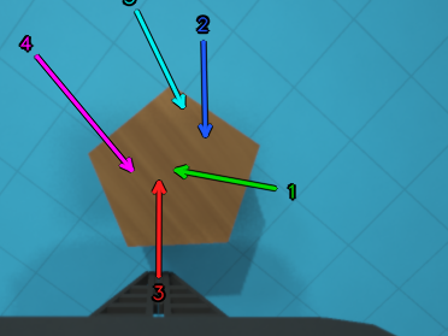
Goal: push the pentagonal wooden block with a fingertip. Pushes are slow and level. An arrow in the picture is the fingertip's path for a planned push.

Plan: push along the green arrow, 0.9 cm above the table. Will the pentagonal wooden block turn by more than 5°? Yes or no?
No

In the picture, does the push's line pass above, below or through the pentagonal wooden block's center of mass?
Through it

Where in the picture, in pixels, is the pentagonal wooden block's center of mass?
[173, 170]

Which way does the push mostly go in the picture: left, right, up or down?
left

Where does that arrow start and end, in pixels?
From [275, 188] to [176, 170]
